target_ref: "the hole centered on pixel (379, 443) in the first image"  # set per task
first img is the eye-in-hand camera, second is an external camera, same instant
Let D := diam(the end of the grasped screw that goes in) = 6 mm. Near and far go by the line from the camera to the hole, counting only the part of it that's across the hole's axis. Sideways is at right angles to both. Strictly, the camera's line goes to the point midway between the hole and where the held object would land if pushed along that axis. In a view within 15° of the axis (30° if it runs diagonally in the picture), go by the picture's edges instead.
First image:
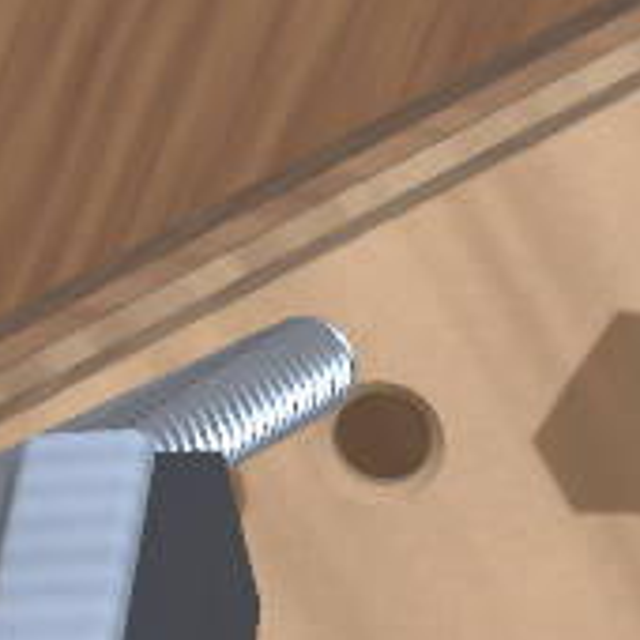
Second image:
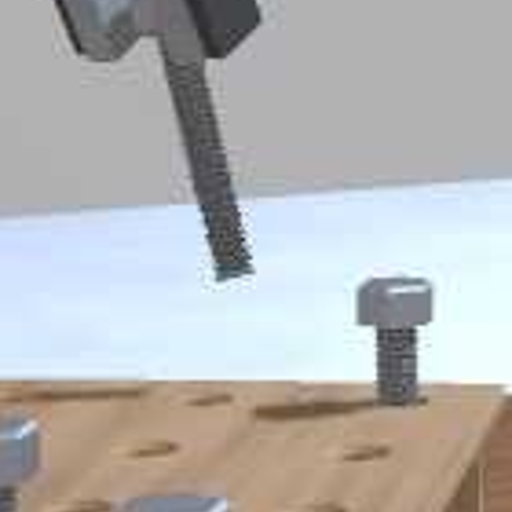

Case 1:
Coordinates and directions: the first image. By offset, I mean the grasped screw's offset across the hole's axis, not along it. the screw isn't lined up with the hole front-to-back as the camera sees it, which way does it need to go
back, away from the camera

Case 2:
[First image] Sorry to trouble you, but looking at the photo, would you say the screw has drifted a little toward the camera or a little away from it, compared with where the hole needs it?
toward

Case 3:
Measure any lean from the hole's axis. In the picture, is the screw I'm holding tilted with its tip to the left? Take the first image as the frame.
No

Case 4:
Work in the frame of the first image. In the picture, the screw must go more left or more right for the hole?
More right

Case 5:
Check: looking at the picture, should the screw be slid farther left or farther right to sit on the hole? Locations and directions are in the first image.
Farther right

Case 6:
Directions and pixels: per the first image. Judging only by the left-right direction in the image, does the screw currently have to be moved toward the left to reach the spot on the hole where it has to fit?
No
